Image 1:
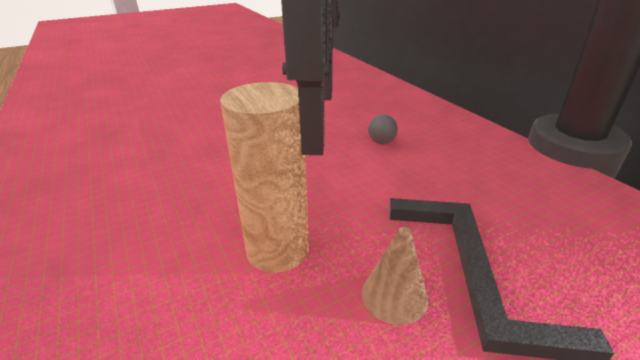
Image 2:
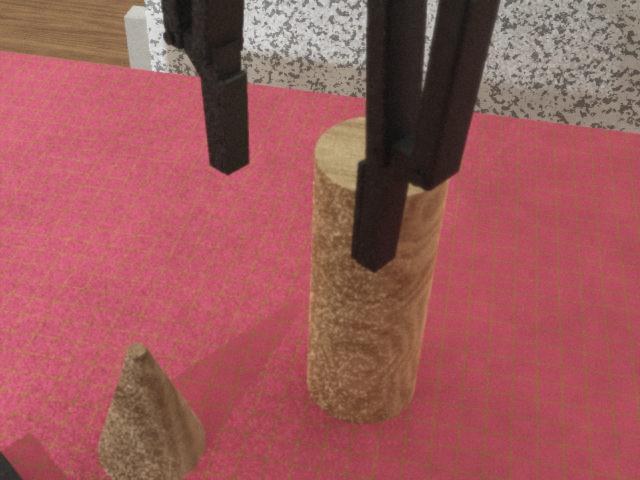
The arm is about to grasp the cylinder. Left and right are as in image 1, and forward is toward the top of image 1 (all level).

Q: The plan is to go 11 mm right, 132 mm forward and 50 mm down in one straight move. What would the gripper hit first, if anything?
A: Nothing
